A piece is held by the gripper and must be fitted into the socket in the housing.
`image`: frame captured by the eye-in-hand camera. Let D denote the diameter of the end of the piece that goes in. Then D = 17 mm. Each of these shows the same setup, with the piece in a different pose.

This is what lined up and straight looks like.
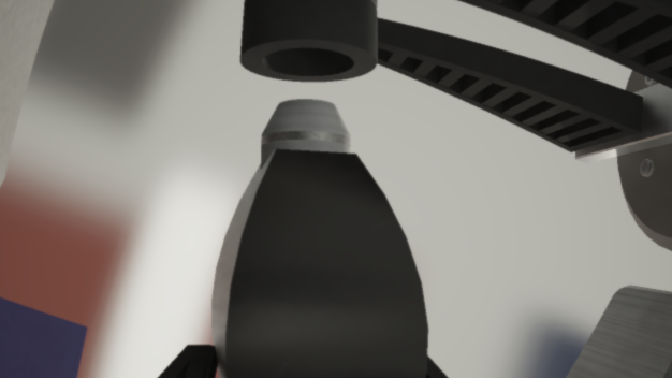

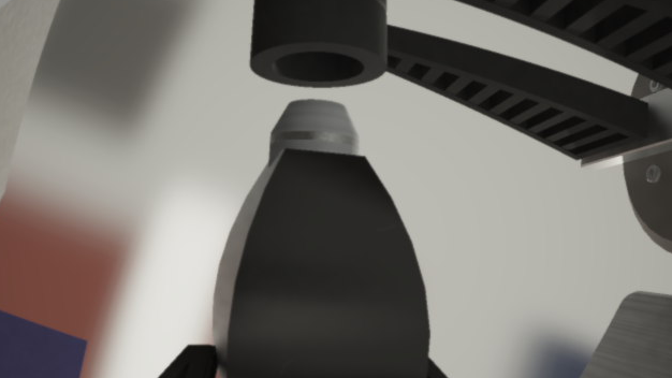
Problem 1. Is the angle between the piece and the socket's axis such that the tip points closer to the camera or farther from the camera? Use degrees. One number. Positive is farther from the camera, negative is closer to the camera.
-2
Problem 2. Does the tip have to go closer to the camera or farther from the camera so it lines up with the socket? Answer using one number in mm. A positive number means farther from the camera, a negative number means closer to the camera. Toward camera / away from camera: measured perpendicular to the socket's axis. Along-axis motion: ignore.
-0.2
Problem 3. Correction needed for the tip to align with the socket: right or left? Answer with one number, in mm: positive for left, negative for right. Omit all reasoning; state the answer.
0.0

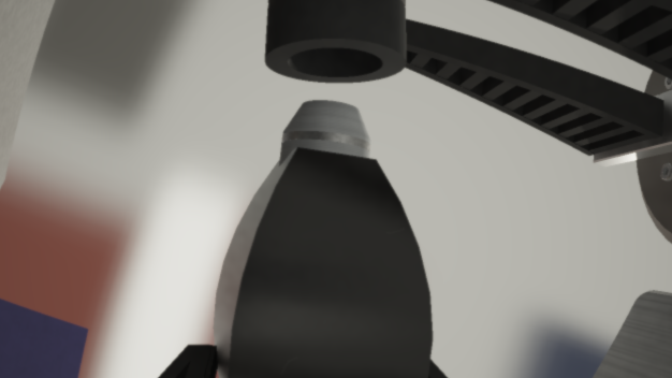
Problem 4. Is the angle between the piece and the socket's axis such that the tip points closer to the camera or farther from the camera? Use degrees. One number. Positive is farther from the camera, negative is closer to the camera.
1
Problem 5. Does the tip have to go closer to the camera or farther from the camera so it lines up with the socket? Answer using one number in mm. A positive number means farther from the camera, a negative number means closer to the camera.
-3.6
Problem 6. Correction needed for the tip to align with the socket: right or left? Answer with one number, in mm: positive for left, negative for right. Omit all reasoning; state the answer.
-0.7
